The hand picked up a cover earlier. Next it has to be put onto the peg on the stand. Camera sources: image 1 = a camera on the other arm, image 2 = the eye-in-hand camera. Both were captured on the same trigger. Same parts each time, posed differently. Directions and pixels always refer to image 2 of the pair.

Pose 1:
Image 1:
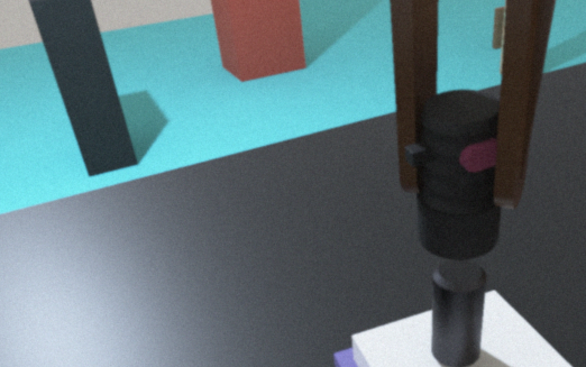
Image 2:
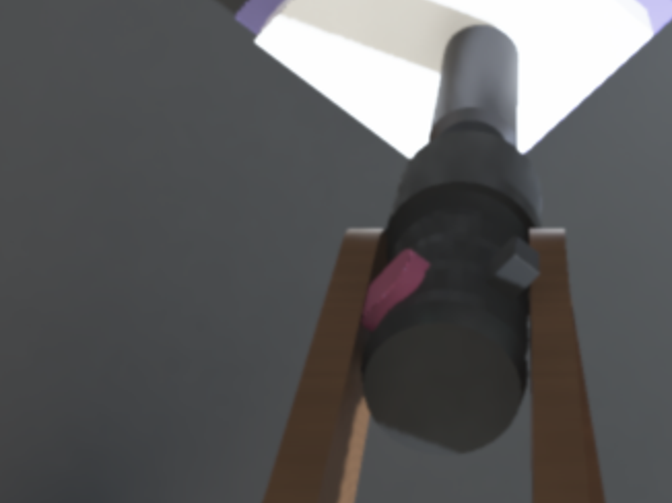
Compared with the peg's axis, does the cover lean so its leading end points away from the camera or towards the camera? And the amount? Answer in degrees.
Away, 6°

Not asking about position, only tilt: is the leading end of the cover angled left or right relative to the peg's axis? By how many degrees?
Right, 1°

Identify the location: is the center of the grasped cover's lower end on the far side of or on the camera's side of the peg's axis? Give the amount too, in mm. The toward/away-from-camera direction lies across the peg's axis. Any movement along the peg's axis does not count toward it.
Camera's side, 2 mm
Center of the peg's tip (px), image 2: [471, 151]

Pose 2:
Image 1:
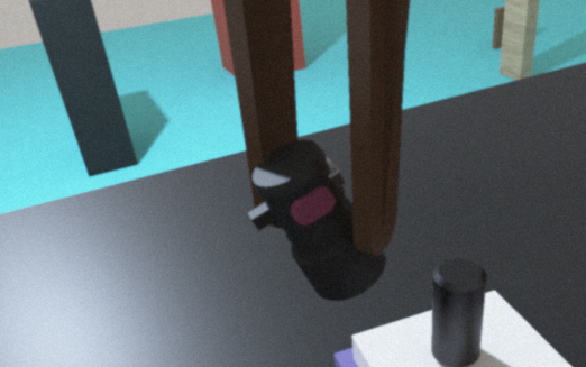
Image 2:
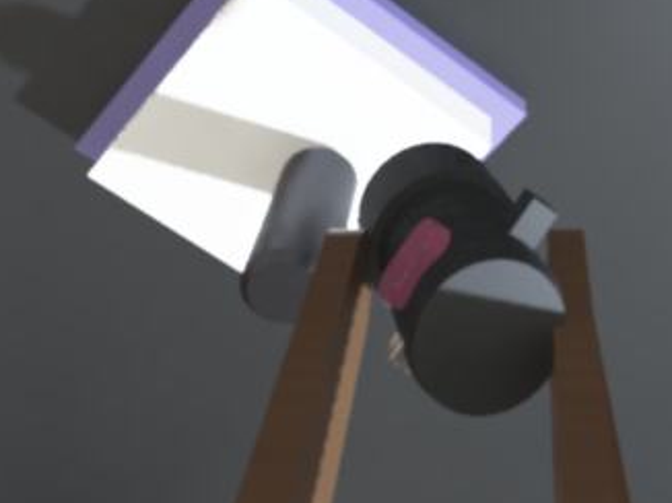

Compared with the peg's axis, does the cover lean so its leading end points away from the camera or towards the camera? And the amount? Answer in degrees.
Away, 18°

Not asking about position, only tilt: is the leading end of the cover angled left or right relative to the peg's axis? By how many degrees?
Left, 11°

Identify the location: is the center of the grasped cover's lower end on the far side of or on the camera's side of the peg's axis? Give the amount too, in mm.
Camera's side, 26 mm
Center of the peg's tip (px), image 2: [284, 292]

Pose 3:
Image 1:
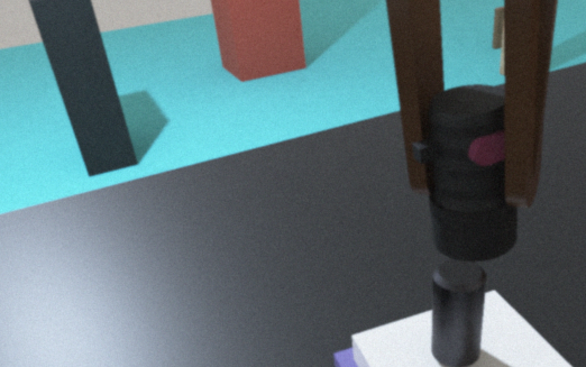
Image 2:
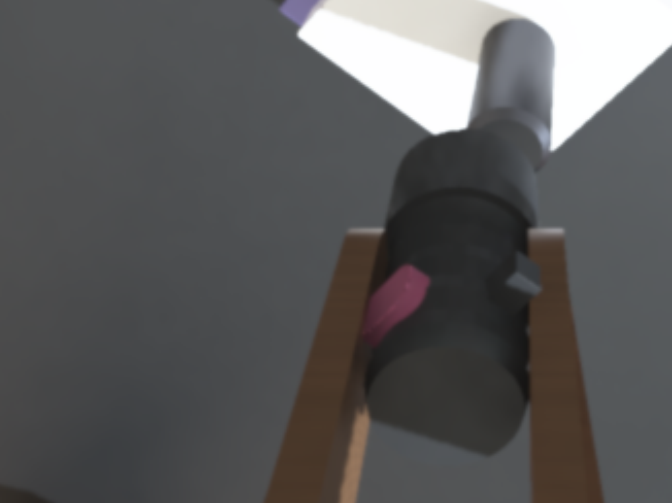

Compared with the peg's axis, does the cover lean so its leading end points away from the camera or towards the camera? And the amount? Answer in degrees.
Away, 4°

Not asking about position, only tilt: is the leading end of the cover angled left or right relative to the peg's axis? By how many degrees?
Left, 3°

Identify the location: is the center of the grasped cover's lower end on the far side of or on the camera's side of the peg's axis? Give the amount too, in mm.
Camera's side, 4 mm
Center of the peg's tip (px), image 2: [506, 149]
